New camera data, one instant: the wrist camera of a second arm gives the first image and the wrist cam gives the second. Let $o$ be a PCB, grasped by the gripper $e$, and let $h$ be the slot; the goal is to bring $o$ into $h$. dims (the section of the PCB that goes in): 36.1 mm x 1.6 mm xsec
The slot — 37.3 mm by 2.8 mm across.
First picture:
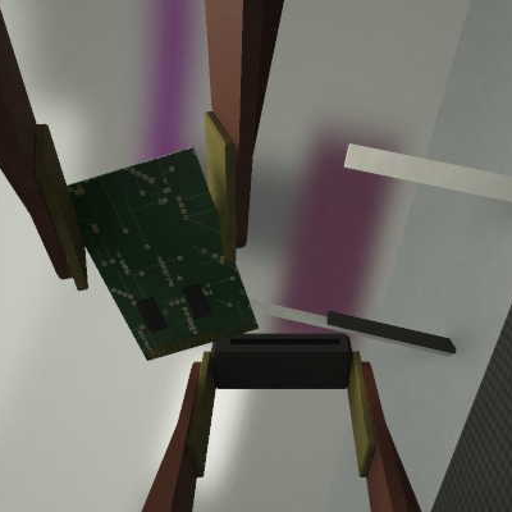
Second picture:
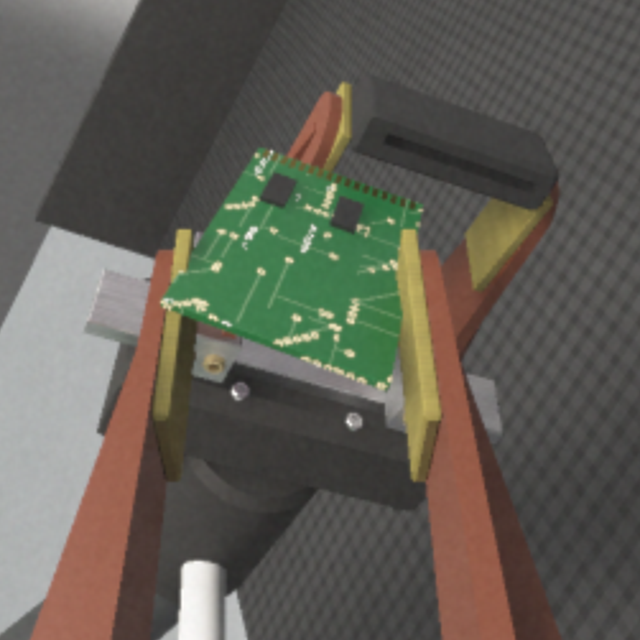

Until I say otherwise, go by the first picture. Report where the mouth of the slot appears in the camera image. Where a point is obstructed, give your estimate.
[285, 341]
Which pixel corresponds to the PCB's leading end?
[203, 343]
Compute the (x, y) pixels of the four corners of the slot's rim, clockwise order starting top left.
[230, 338], [340, 338], [341, 344], [229, 344]
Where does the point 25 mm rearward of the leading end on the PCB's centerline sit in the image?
[172, 275]
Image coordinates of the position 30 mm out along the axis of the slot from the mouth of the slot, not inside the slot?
[286, 264]
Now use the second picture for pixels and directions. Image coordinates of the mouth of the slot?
[463, 164]
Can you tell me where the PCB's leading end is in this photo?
[339, 178]
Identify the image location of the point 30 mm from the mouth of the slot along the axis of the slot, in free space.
[490, 256]
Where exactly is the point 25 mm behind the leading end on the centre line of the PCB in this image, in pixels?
[315, 238]
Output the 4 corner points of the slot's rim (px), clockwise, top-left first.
[388, 133], [541, 185], [535, 194], [382, 143]
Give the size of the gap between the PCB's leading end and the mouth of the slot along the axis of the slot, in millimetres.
7
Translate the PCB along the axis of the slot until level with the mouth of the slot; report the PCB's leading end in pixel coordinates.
[338, 160]
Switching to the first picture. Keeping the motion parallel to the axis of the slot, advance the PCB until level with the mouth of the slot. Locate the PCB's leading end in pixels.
[205, 359]
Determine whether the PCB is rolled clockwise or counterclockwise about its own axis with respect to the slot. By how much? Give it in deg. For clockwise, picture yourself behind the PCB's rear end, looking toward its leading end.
7° counterclockwise
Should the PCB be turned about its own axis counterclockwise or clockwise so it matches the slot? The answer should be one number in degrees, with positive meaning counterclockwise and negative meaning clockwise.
-7
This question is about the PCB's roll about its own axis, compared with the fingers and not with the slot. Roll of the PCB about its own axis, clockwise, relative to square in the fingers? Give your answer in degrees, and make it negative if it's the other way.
15
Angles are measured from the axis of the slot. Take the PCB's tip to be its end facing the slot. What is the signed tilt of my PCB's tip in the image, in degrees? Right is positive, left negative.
15°
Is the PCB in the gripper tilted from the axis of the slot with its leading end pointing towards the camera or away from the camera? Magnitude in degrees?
5° towards
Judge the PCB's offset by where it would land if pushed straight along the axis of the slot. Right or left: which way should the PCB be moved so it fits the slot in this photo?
right
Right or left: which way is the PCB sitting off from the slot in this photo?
left
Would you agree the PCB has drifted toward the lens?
Yes
